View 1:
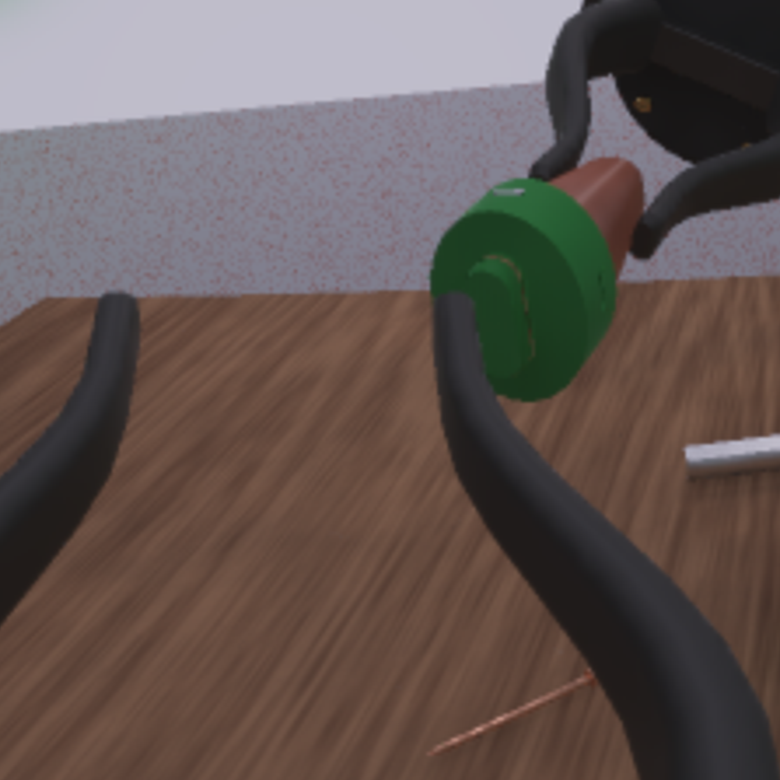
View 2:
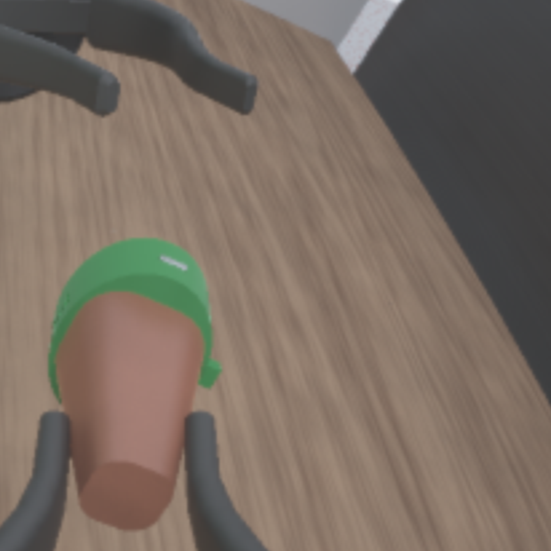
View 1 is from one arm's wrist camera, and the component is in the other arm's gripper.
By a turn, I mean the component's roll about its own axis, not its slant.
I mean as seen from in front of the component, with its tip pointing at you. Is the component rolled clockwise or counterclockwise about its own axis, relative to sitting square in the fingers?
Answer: counterclockwise

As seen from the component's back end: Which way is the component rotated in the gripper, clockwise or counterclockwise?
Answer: clockwise
